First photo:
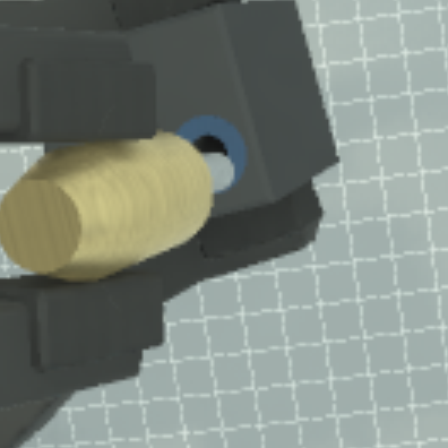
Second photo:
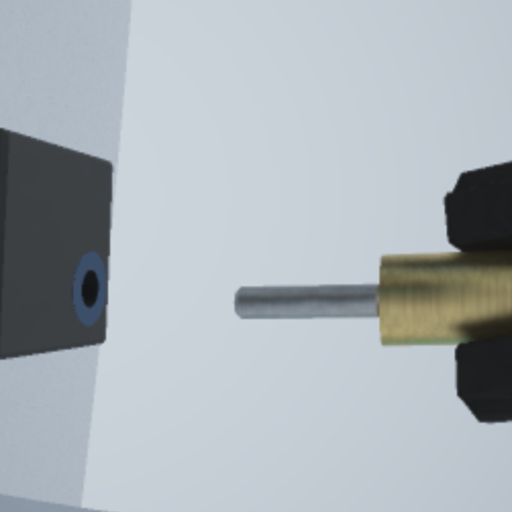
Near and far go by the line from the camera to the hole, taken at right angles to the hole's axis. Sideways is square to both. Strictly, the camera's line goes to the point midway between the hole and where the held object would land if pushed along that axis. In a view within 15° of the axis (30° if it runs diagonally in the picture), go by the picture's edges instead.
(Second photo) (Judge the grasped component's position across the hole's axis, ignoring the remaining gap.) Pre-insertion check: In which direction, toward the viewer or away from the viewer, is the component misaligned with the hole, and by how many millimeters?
Away from the viewer, 7 mm
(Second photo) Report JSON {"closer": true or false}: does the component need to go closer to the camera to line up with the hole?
{"closer": true}
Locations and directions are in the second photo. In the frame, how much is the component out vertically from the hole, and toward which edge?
1 mm, toward the bottom edge
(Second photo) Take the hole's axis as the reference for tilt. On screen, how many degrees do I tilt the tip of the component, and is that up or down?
3°, up
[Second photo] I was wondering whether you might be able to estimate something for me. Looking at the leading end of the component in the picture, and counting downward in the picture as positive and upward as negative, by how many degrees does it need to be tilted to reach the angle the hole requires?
-3°
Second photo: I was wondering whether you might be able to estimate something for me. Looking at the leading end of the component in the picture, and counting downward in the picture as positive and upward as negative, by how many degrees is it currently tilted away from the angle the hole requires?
+3°
